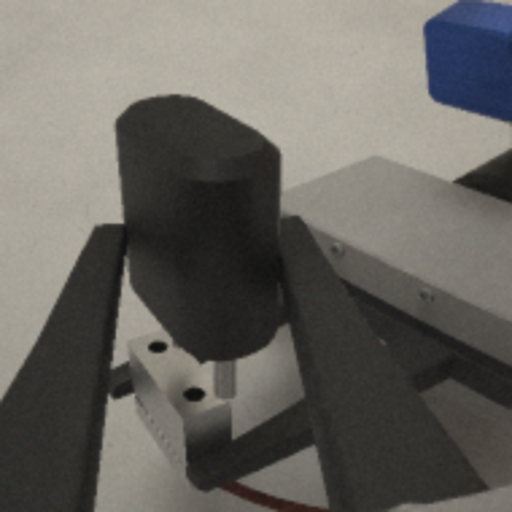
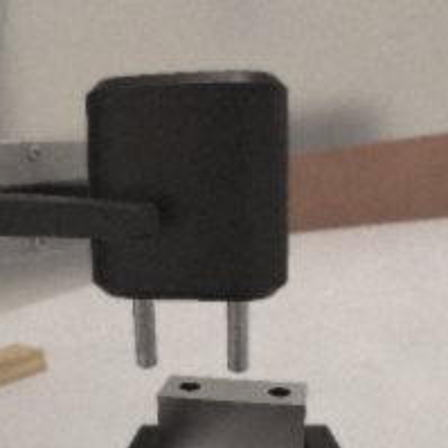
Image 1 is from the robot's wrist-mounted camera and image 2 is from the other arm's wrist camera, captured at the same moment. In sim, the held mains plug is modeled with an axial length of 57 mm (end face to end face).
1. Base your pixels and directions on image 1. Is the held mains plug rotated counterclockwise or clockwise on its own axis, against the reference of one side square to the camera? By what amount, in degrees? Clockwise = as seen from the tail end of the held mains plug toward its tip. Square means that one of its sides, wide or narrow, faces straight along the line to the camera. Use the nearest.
counterclockwise, 27.2°
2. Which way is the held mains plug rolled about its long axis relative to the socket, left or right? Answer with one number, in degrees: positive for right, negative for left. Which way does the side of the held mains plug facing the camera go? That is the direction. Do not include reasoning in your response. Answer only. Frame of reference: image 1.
1.1
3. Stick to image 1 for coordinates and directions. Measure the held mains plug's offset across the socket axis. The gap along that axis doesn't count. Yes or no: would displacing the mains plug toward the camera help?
No
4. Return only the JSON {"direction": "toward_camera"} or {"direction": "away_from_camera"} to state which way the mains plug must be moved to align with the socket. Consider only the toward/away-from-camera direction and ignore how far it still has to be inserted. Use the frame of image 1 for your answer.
{"direction": "away_from_camera"}
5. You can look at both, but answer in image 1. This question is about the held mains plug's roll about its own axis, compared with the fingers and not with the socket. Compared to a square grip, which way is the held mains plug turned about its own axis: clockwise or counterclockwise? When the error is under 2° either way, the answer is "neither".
counterclockwise
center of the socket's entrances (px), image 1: (175, 369)
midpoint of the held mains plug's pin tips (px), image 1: (202, 368)
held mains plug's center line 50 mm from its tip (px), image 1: (193, 160)
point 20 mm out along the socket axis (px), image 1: (169, 300)
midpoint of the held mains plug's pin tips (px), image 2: (191, 368)
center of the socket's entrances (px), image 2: (234, 389)
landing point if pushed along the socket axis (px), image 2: (192, 392)
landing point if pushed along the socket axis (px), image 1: (203, 386)
